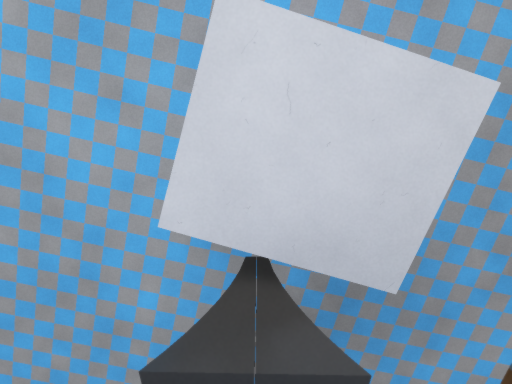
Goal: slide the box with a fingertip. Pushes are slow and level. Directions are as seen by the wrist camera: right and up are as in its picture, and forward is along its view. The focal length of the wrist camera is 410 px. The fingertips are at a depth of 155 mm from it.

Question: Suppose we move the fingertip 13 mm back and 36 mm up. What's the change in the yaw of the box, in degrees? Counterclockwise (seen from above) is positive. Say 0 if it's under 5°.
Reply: -11

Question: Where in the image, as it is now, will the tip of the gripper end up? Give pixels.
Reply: (257, 169)

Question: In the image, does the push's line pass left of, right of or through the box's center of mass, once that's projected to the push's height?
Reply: Left of it

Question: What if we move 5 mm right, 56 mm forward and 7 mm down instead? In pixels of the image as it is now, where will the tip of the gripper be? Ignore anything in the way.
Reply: (266, 261)

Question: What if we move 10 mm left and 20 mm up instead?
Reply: (230, 214)
